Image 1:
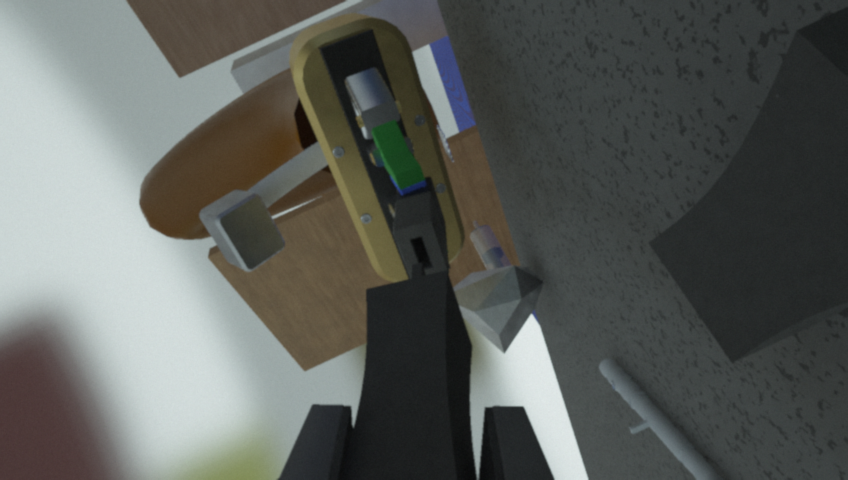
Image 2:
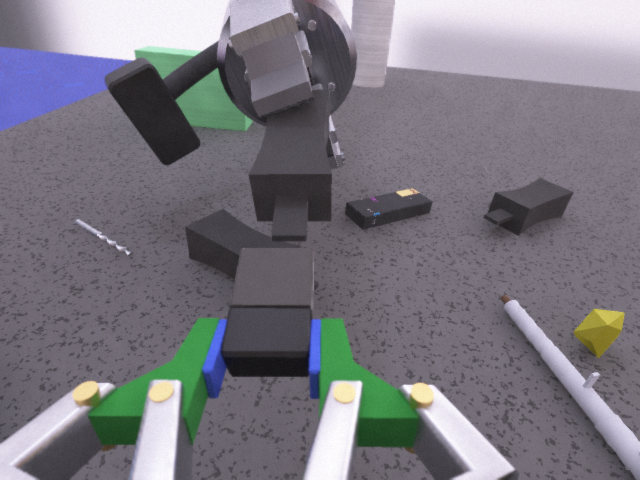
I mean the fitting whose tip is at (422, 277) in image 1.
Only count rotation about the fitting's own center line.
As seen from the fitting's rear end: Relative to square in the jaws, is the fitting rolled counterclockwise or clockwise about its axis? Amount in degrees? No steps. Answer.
Counterclockwise, 17.3 degrees
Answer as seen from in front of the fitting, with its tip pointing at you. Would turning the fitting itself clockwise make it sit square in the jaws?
No
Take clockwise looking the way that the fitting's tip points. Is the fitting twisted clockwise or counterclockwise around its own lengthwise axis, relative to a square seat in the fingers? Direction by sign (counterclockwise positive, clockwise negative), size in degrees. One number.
17.3
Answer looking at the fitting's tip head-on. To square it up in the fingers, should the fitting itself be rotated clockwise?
No
